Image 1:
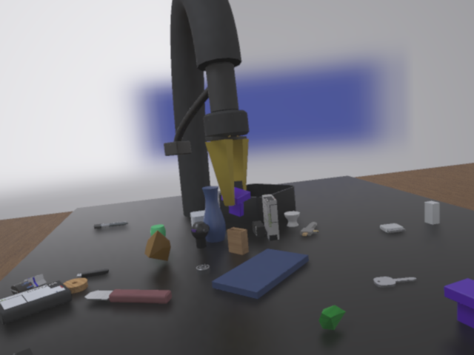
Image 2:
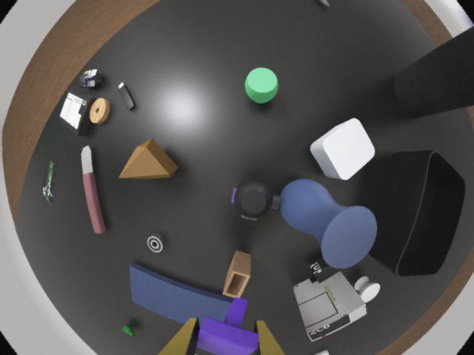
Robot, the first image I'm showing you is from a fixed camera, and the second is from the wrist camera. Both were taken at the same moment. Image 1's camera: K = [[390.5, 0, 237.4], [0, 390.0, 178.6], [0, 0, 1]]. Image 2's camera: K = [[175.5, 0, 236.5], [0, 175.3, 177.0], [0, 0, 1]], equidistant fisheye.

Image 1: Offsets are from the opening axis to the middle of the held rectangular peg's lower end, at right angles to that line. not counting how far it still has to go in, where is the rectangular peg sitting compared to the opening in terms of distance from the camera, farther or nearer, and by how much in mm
farther, 3.0 mm
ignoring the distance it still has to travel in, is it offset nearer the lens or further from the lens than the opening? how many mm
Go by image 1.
further from the lens, 3.0 mm
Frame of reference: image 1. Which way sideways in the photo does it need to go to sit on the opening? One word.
left
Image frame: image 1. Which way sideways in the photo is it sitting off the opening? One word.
right
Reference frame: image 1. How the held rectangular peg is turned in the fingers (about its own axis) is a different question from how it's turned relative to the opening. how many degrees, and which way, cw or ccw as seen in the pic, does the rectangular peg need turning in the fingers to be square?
15° ccw
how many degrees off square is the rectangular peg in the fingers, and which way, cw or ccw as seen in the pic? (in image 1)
15° cw
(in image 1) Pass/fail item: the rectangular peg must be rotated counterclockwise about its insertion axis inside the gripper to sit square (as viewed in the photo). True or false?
True
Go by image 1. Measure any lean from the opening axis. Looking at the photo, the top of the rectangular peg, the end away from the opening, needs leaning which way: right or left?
left
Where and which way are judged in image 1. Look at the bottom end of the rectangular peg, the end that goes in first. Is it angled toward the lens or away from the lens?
away
